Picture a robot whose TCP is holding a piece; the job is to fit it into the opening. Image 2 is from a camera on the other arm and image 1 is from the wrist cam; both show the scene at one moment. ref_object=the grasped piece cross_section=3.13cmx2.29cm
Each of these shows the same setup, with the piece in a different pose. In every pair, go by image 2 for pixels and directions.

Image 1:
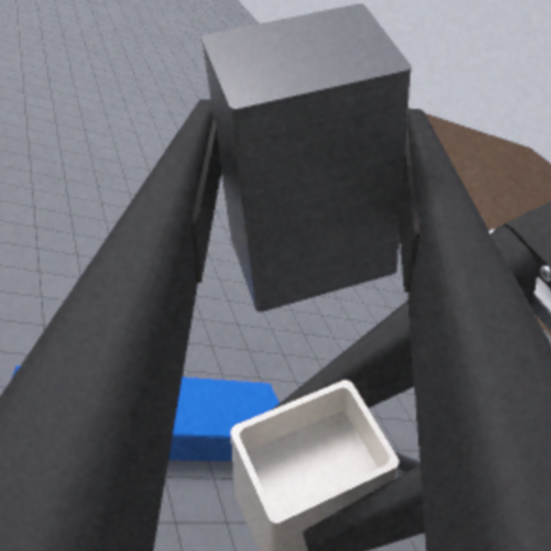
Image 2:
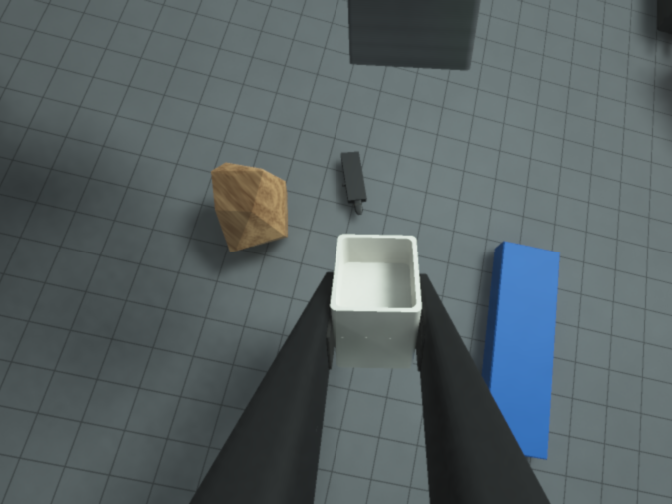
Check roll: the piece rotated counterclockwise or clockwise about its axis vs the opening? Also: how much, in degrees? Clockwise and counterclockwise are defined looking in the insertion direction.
8° clockwise
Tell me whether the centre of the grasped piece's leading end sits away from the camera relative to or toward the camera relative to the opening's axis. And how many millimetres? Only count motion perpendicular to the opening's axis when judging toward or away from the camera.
0.0 mm
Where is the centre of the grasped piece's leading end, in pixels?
(415, 47)

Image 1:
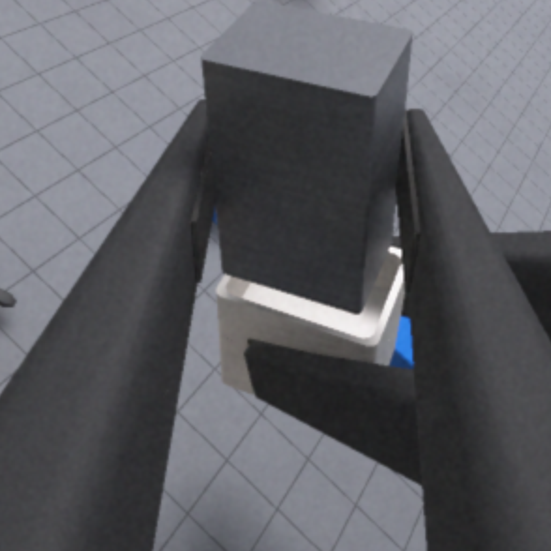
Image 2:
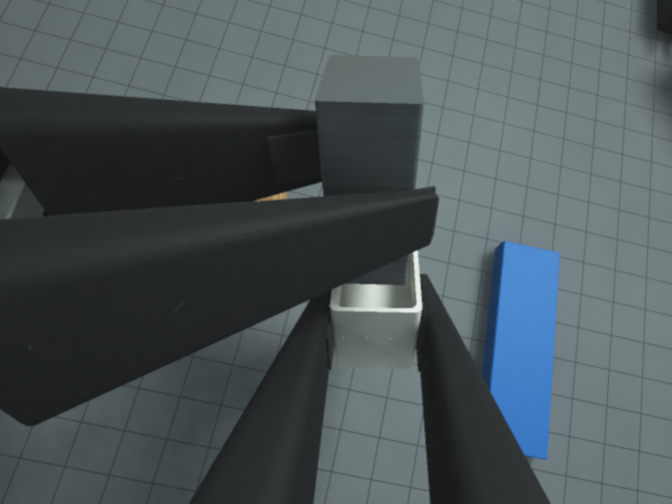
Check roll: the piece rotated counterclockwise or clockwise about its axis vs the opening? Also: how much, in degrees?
1° clockwise
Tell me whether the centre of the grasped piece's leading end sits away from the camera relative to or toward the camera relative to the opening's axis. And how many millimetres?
1.2 mm away
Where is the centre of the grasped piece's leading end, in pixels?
(370, 251)

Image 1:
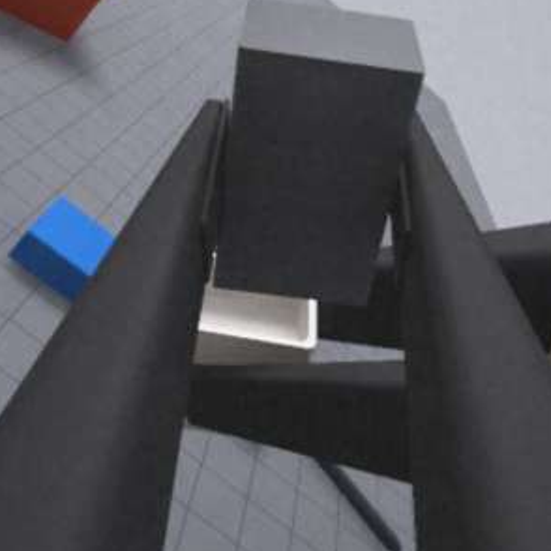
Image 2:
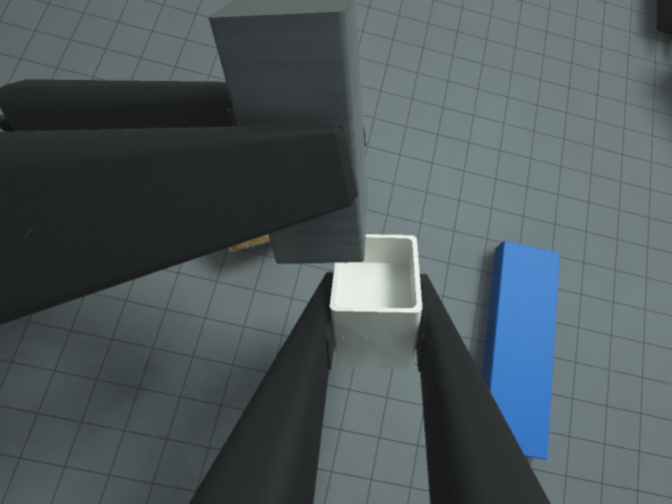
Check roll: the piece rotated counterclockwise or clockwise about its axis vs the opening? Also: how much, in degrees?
0°
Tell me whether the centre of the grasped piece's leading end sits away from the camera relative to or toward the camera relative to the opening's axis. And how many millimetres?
6.9 mm toward
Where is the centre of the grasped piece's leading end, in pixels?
(325, 228)
